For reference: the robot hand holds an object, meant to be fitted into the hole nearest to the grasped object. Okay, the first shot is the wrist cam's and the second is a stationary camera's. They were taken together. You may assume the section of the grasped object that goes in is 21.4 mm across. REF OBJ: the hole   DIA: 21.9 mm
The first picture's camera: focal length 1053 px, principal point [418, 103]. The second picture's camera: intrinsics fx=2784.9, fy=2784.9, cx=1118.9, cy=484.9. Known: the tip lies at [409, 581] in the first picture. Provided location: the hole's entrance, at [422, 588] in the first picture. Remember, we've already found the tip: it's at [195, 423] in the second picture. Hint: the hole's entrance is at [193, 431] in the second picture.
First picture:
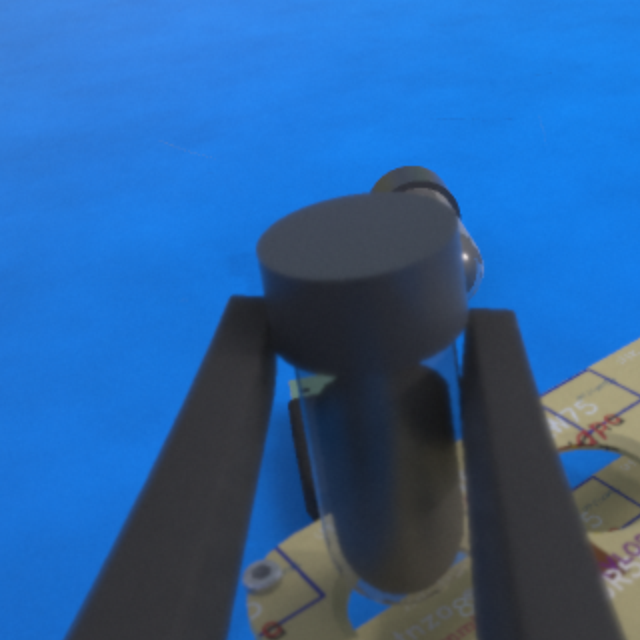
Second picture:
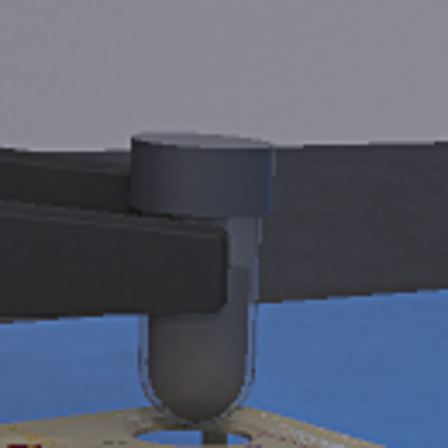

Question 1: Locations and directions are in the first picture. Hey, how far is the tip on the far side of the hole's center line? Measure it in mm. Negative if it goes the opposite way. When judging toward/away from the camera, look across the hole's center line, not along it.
0.5

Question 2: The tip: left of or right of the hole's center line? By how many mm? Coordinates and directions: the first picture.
1.8 mm left

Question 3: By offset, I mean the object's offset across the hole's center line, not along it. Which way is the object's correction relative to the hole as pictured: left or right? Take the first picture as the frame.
Right

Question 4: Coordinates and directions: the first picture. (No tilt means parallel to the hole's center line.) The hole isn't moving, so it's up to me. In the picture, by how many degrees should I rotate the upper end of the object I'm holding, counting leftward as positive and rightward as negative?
-2°

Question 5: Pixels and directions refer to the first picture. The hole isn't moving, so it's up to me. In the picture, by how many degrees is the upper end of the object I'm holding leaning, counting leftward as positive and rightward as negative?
2°
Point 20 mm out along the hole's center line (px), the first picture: [409, 470]
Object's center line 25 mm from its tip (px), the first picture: [386, 431]
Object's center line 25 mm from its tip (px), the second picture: [199, 295]
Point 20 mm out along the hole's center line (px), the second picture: [195, 328]
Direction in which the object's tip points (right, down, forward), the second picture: [-0.09, 0.98, 0.20]
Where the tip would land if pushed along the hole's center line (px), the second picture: [195, 428]
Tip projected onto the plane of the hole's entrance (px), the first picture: [409, 587]
